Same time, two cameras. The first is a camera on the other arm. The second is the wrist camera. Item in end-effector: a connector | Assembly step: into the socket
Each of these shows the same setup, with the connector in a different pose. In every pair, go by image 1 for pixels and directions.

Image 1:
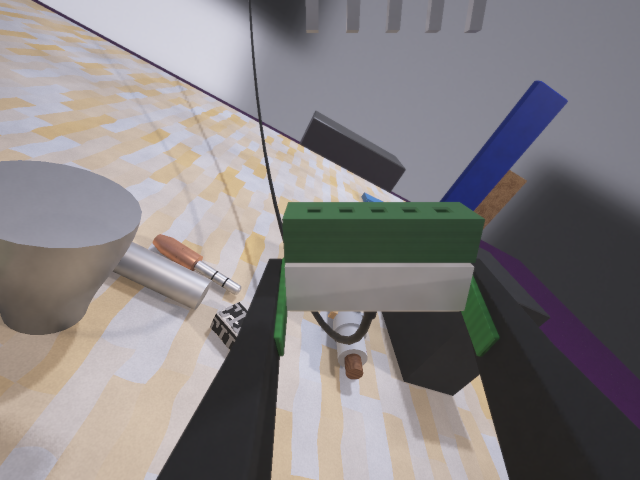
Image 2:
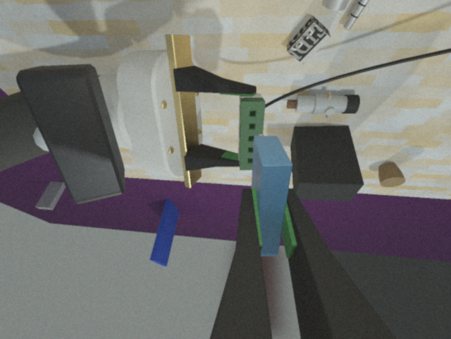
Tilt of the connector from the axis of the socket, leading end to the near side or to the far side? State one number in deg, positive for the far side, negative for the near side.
0
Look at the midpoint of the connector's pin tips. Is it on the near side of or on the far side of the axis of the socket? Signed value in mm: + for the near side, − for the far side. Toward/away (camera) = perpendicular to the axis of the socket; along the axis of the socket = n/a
0
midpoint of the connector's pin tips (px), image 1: (392, 31)

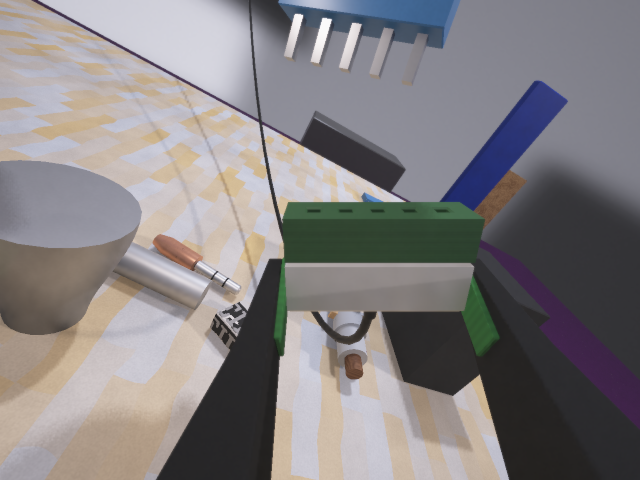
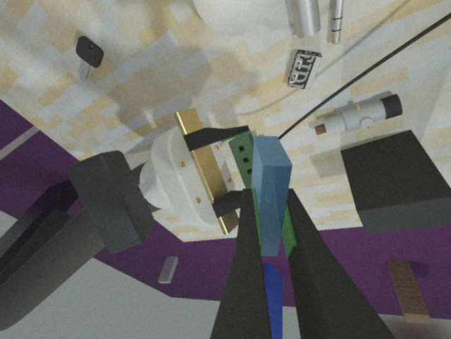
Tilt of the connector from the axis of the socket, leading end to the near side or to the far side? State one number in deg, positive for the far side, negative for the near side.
-13
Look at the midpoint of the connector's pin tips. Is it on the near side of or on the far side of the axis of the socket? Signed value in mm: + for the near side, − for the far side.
-13
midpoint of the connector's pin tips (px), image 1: (344, 70)

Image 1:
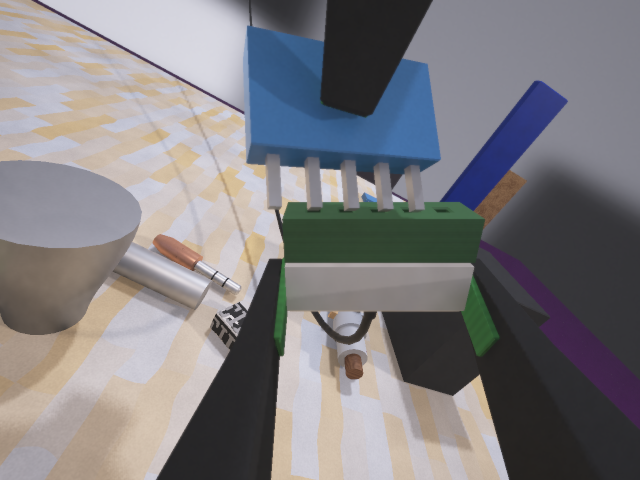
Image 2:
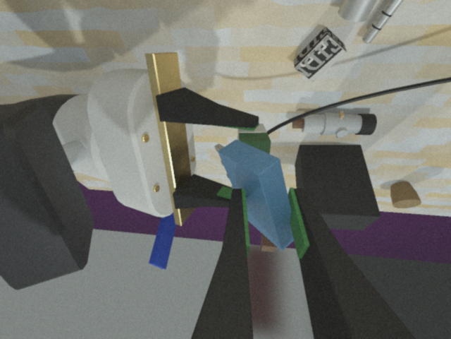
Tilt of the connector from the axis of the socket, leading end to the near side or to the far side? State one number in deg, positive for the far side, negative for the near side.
-32
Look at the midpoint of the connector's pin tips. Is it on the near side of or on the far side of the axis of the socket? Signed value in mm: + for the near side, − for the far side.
+13
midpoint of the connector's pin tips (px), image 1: (351, 209)
